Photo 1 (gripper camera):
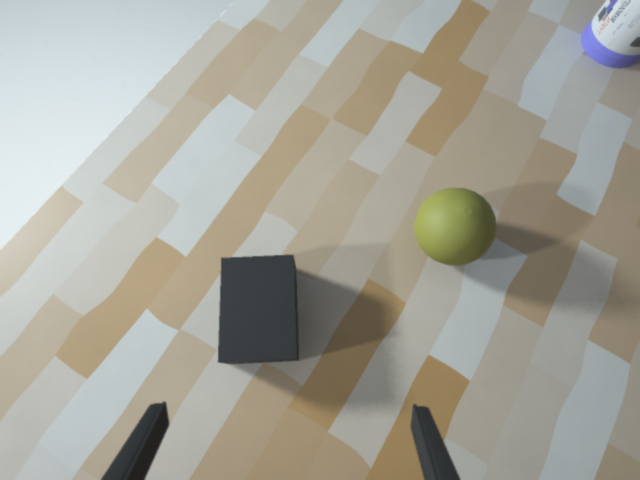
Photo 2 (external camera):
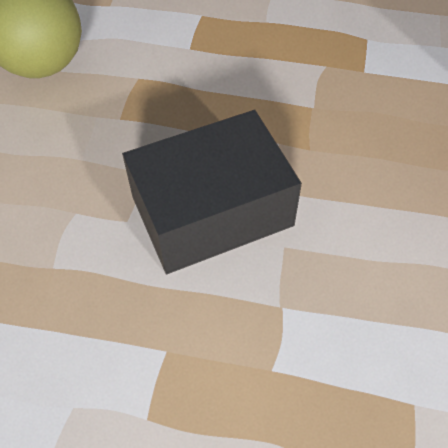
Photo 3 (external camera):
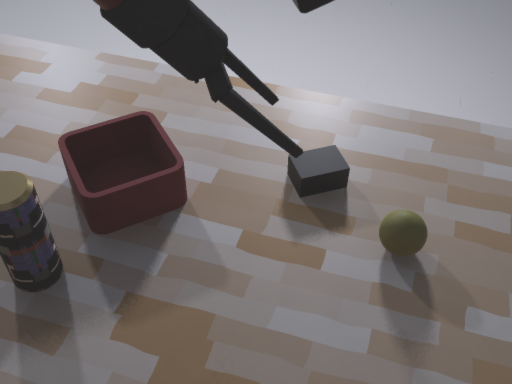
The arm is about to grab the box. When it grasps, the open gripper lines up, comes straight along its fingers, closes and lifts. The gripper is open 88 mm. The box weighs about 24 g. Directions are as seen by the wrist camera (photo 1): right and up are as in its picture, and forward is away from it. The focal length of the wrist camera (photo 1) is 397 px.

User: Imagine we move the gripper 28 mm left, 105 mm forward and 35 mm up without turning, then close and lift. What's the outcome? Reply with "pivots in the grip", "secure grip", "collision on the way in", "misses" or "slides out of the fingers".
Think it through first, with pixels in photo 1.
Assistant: Open fingertips: (187, 284) and (327, 285)
Their height above the table: 31 mm
Way in: clear.
The fingers overlap it by 8 mm from their tips.
Width at the pads: 46 mm
Once gripped, the pads press on it about 5° from head-on.
Weight: about 24 g
Center of mass: (261, 310)
The pads can hold that.
Answer: secure grip

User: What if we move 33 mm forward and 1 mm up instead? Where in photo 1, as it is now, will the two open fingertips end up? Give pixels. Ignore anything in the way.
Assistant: (196, 378) and (394, 380)

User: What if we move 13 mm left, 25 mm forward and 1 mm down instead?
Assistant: (159, 389) and (366, 391)

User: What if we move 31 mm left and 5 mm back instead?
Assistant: (73, 419) and (325, 421)

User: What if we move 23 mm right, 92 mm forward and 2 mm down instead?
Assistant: (265, 347) and (413, 349)

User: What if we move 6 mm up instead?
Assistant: (168, 396) and (411, 398)

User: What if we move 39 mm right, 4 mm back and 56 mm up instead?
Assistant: (274, 258) and (525, 261)
